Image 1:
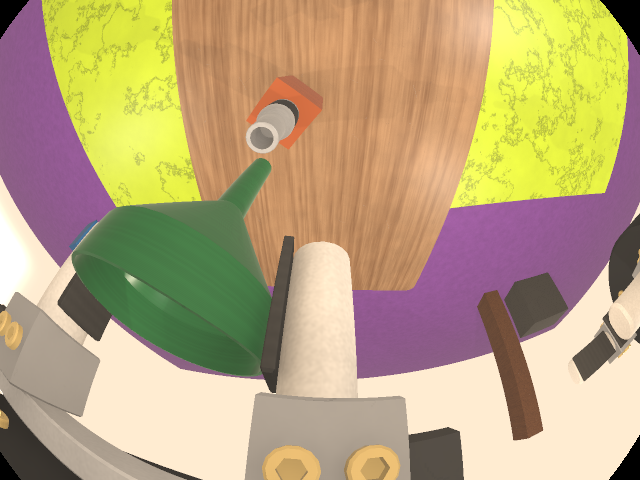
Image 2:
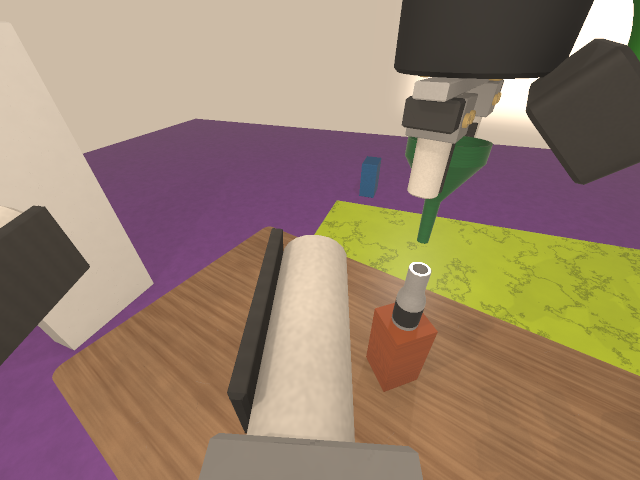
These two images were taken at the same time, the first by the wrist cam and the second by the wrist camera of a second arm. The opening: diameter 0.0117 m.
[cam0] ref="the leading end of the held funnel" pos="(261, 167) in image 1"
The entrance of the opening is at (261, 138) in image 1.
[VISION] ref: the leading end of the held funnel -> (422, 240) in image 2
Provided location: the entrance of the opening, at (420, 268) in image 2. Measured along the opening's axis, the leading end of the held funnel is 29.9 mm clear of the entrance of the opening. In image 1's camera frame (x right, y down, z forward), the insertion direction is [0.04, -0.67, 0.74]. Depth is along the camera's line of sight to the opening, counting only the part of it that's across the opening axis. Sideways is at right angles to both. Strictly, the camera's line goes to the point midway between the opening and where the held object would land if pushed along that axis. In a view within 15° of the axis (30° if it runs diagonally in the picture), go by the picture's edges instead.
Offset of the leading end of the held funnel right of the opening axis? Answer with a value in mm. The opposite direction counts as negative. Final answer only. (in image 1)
7.1

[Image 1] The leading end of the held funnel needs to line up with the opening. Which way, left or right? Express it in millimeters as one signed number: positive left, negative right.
7.1

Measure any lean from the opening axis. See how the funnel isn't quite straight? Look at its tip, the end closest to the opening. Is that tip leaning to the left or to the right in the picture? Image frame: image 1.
Right

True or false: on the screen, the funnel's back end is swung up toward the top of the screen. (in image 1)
False

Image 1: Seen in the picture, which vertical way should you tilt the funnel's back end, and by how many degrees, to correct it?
Up, 2°

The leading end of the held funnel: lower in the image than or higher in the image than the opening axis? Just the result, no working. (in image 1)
lower

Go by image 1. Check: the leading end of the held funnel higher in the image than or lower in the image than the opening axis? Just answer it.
lower

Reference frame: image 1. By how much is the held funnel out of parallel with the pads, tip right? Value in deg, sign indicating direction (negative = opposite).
6
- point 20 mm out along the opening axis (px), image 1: (250, 152)
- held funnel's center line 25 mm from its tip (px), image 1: (233, 205)
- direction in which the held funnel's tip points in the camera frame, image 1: [0.15, -0.69, 0.71]
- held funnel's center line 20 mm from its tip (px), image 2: (429, 214)
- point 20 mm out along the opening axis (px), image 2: (426, 248)
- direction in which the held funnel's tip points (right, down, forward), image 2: [-0.02, 0.86, 0.50]
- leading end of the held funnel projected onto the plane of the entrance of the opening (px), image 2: (413, 272)
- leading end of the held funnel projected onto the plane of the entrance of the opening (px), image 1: (276, 143)
